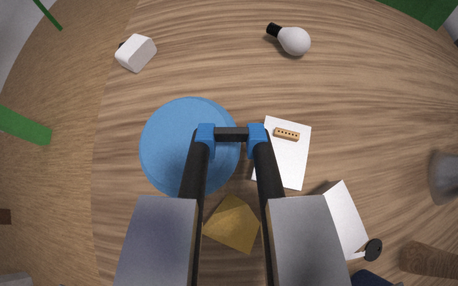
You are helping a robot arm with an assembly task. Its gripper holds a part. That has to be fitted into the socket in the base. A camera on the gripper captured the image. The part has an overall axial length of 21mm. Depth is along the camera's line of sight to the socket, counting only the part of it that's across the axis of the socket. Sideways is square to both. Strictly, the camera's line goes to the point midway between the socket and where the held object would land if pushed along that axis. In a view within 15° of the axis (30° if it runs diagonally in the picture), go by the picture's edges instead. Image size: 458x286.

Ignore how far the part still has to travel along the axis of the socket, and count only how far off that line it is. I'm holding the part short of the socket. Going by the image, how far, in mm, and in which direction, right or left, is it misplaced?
31.0 mm, left
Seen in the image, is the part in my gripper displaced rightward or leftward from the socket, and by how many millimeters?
Leftward, 31.0 mm
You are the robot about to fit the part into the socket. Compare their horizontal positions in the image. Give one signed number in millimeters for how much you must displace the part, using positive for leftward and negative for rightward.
-31.0 mm
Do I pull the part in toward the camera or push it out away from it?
Push it out away from the camera, 24.6 mm.
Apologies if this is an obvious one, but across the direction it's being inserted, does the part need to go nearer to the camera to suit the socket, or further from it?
further
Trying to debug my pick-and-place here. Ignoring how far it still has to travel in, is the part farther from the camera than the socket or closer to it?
Closer
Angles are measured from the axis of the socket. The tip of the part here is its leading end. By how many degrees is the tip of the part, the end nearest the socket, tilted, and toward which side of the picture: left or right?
3° to the left
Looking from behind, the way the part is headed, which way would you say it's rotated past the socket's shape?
Counterclockwise.
